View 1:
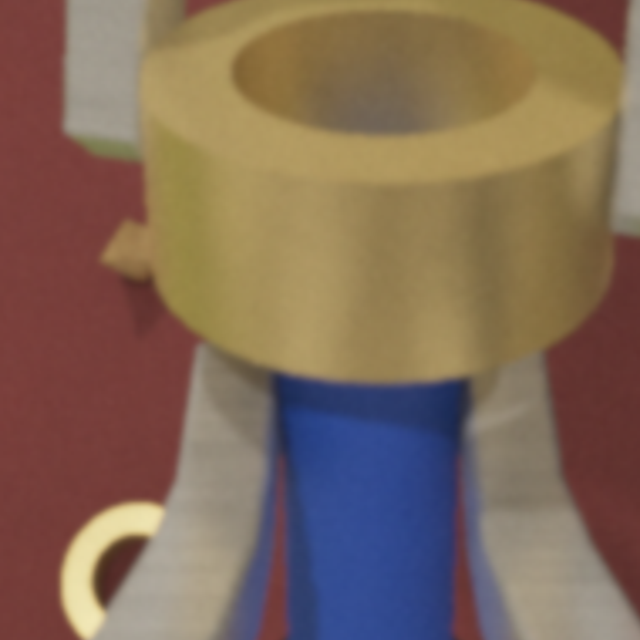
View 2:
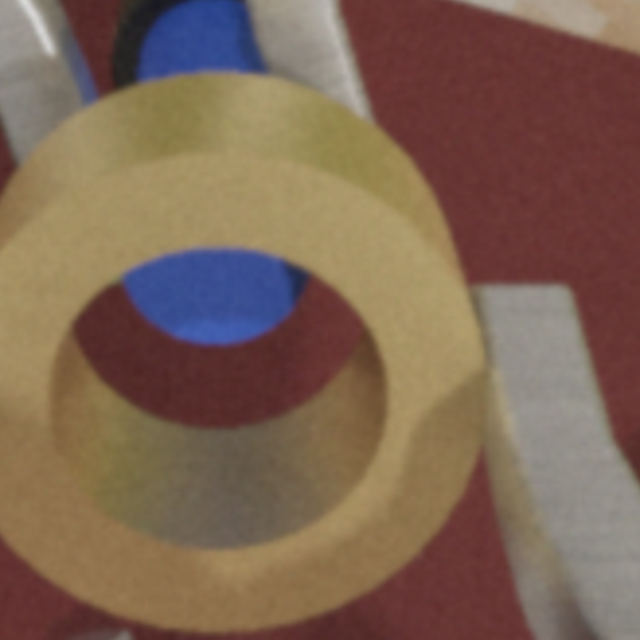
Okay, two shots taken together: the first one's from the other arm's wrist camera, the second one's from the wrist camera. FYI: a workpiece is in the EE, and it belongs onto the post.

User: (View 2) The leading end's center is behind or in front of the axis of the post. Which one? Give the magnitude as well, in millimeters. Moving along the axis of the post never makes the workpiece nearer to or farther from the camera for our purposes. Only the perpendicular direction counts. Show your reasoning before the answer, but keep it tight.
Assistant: View 2: leading end at (217, 295), post at (216, 256)
View 1: leading end at (381, 247), post at (370, 270)
Let g be the gap along the axis, d the offset away from view 2's camera, and s the offset to the right in view 2
s ≈ 0.1 mm
In view 2 it looks 3.2 mm out along the axis: 0.43 g + 0.9 d = 3.2
In view 1 it looks 2.0 mm out along the axis: 0.85 g + 0.51 d + 0.15 s = 2.0
Solving: g = 0.3 mm, d = 3.4 mm
=> 3.4 mm behind
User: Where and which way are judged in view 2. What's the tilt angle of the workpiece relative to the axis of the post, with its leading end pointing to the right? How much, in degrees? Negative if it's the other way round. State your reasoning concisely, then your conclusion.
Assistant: Leading end at (217, 295)
10 mm back along its center line: (218, 354)
If it were straight, that would be at (218, 354)
The difference has a component of 0.4 px to the left
At about 12.84 px/mm, that's 0.4 / 12.84 = 0.0 mm
Its back end leans asin(0.0 / 10) = 0° that way
=> 0
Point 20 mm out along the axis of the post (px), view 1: (370, 56)
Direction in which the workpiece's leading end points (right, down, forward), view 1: [0.00, 0.91, 0.41]
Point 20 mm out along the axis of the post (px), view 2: (218, 376)
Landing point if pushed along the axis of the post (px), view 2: (217, 294)
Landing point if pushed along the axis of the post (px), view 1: (381, 249)
